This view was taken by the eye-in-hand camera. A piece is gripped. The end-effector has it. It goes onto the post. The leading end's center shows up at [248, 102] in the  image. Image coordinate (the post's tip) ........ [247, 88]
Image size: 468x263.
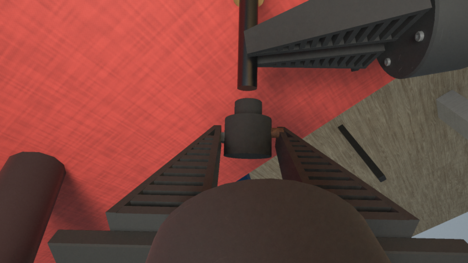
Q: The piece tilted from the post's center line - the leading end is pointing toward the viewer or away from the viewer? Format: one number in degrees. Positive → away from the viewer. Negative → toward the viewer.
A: 7
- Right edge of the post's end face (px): [257, 88]
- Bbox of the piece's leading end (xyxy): [234, 97, 262, 106]
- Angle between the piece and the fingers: 52 deg
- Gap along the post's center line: 8.1 mm
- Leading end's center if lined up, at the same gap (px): [246, 101]
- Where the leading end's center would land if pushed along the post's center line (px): [248, 89]
